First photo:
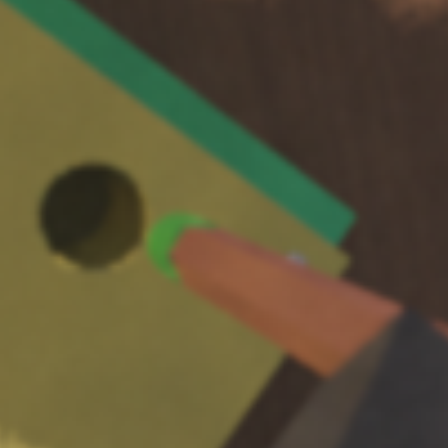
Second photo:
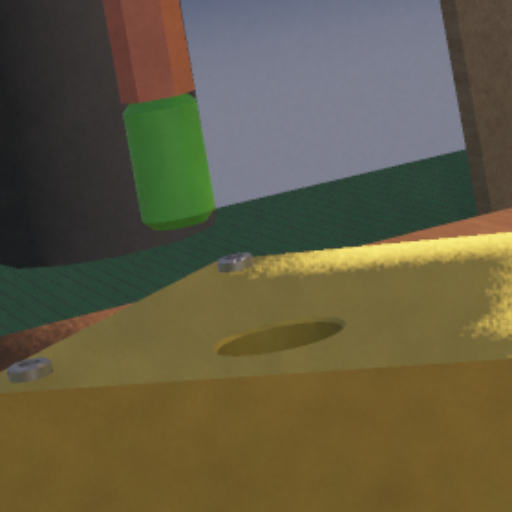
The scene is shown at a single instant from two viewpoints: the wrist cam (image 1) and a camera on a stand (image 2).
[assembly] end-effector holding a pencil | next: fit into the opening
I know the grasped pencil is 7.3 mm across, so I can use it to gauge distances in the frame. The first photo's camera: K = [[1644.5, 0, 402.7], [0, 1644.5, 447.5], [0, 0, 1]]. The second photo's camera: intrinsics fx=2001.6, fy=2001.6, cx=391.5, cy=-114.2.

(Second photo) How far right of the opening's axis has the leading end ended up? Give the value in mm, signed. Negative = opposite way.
-7.5
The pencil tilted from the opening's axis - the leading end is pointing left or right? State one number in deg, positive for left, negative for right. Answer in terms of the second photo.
0
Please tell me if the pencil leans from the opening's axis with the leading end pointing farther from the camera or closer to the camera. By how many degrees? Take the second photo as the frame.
0°
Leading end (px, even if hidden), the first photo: [177, 244]
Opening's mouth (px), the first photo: [94, 217]
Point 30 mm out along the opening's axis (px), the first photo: [140, 244]
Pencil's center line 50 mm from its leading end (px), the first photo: [297, 307]
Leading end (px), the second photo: [180, 223]
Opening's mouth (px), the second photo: [279, 336]
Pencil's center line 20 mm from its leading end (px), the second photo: [144, 22]
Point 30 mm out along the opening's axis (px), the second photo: [225, 33]
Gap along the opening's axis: 12.4 mm
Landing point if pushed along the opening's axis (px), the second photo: [202, 348]
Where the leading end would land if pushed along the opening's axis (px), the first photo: [156, 233]
